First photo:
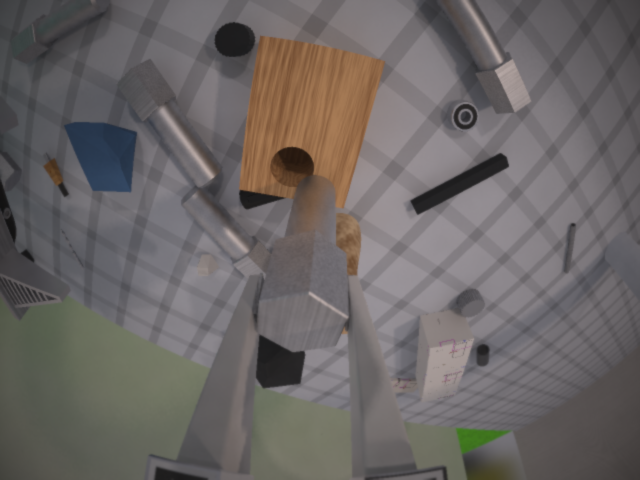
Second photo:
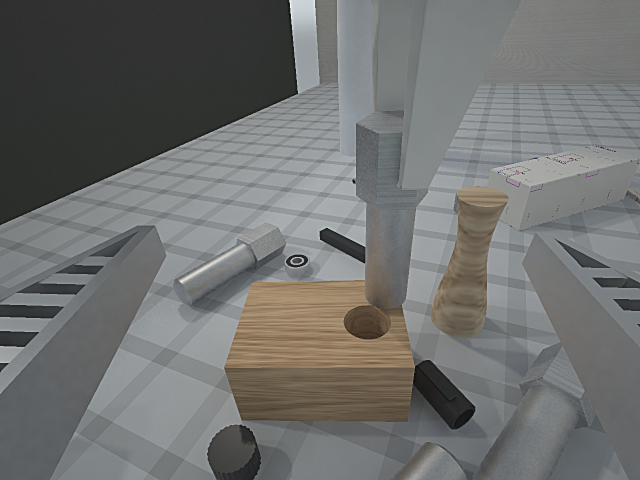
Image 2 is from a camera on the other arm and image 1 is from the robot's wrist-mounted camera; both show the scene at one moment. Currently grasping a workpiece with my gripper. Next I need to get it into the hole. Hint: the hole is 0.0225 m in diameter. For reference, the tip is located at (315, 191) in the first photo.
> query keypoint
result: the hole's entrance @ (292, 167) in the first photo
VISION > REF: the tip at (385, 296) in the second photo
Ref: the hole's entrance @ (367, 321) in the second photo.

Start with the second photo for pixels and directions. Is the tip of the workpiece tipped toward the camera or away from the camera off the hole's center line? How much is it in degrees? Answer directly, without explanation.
away, 2°
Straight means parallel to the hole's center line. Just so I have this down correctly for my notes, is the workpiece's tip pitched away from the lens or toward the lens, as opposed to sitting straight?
Away
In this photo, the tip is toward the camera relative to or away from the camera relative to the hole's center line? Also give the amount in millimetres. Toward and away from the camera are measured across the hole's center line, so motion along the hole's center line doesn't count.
away, 15.5 mm
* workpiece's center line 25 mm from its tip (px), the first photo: (312, 215)
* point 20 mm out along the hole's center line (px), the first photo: (288, 183)
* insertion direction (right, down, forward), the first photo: [0.00, -0.57, 0.82]
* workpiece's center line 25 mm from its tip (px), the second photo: (387, 257)
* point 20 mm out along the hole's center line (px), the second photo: (367, 289)
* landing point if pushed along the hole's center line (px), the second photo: (384, 300)
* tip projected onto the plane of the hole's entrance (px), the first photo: (316, 189)
